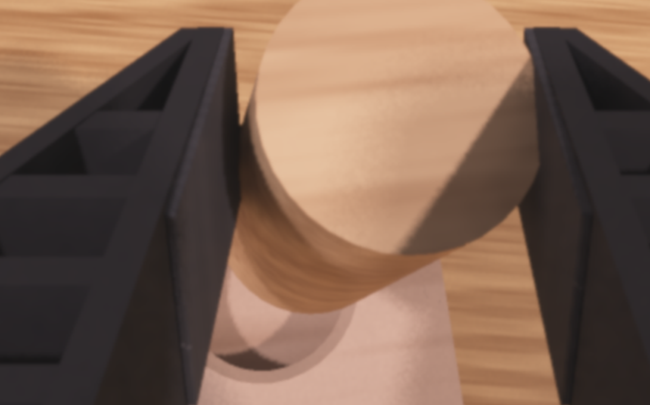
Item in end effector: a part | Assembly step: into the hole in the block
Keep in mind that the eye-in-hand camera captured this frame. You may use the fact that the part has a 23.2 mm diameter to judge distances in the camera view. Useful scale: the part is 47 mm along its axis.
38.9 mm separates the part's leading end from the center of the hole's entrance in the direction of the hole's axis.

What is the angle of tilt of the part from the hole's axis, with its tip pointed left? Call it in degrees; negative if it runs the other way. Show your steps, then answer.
Tip at (312, 214)
30 mm back along its center line: (360, 156)
If it were straight, that would be at (310, 131)
The difference has a component of 50.9 px right
At about 10.6 px/mm, that's 50.9 / 10.6 = 4.8 mm
Its top leans asin(4.8 / 30) = 9° that way, so its tip points left
So: +9
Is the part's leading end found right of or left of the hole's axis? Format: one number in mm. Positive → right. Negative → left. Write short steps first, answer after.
Tip at (312, 214), hole at (264, 283)
Gap along the axis ≈ 38.9 mm
Pushed straight in, it lands at (313, 278)
Its miss has a component of 48.4 px right
Scale that way ≈ 6.34 px/mm
Offset = 48.4 / 6.34 = 7.6 mm
So: +7.6
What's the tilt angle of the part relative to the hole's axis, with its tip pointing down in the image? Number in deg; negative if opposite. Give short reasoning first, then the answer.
Tip at (312, 214)
30 mm back along its center line: (360, 156)
If it were straight, that would be at (310, 131)
The difference has a component of 21.9 px down in the image
At about 10.14 px/mm, that's 21.9 / 10.14 = 2.2 mm
Its top leans asin(2.2 / 30) = 4° that way, so its tip points up in the image
So: -4
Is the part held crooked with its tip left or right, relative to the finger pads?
Left
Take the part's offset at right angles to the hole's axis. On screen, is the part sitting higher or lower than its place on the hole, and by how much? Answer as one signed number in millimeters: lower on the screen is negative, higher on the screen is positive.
+0.7 mm
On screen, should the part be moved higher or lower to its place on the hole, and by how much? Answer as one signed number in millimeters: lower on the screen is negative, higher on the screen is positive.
-0.7 mm
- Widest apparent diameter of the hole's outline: 169 px
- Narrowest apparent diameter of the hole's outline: 160 px
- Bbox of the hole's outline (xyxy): [183, 203, 345, 369]
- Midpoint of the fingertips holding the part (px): (378, 108)
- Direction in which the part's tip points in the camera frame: [-0.22, 0.39, 0.89]
